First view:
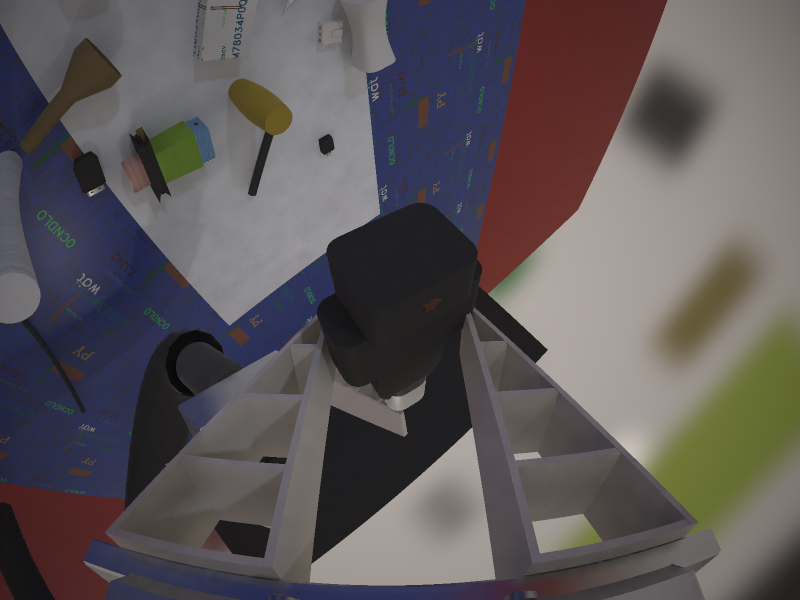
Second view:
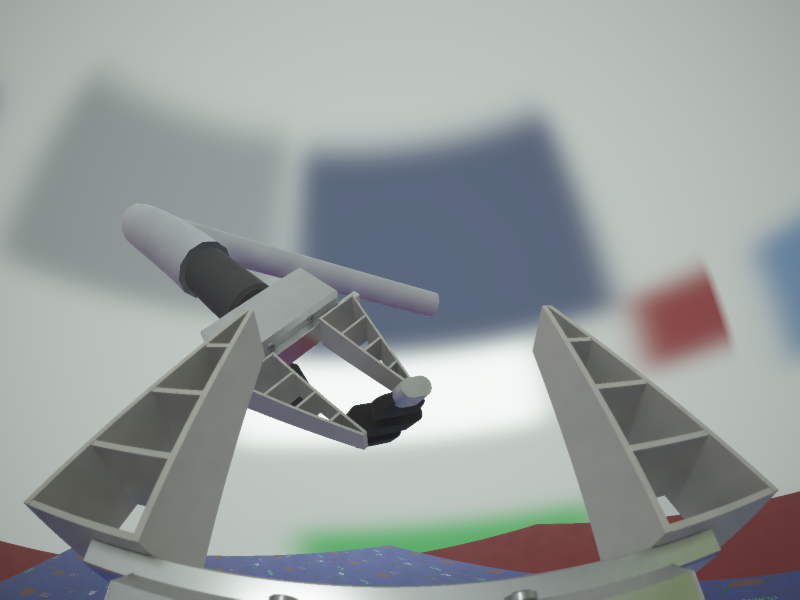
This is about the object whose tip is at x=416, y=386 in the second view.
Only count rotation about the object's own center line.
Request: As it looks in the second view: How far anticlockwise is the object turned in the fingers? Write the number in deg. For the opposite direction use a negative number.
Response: -32

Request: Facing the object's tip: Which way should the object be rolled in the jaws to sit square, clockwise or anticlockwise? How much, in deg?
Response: 32 degrees anticlockwise
